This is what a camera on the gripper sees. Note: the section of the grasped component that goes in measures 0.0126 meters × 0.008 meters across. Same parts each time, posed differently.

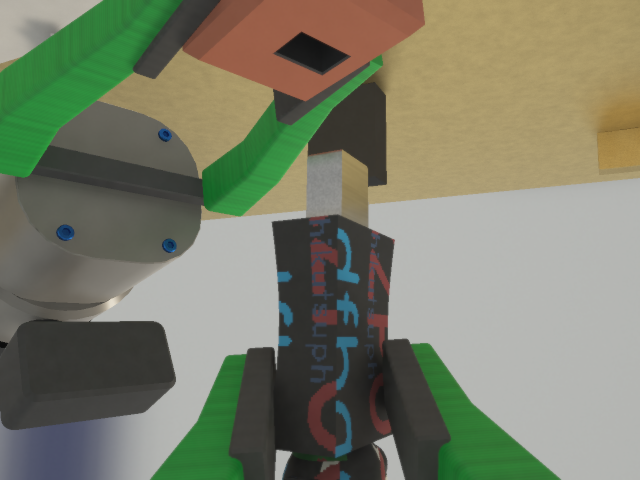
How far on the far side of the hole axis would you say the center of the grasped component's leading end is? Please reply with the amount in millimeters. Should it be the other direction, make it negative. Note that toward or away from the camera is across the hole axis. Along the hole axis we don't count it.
+4.0

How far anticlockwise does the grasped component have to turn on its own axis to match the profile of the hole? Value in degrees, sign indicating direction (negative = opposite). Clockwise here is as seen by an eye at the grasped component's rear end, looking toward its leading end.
+19

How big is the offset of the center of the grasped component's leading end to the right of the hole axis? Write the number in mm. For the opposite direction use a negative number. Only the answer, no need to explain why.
+4.2

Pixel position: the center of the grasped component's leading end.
(338, 160)

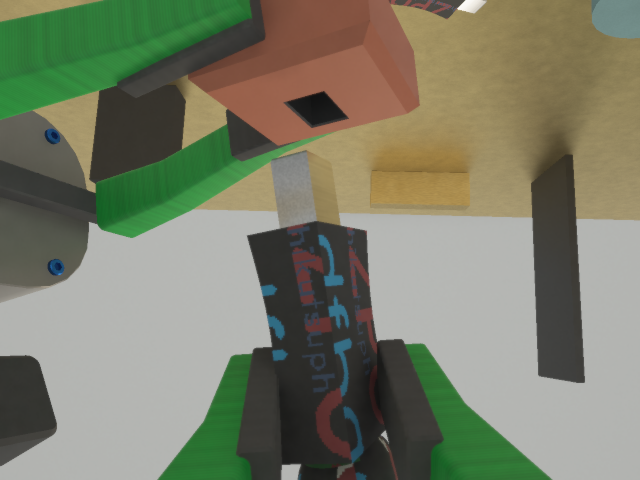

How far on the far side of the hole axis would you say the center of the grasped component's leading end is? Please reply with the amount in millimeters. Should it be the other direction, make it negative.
-3.9

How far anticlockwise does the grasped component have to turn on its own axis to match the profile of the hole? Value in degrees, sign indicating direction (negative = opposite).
0

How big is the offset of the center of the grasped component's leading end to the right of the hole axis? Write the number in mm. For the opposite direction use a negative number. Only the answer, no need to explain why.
-3.9

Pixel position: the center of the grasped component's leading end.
(301, 160)

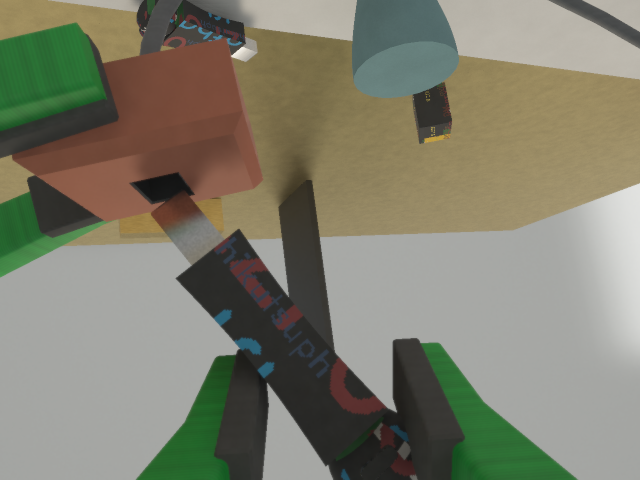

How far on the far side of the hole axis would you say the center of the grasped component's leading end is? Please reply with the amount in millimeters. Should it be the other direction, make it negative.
+3.0

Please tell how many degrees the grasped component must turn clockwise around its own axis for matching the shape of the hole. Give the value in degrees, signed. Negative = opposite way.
-1

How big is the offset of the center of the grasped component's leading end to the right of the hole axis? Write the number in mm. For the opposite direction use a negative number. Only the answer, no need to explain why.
+1.1

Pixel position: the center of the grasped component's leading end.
(173, 208)
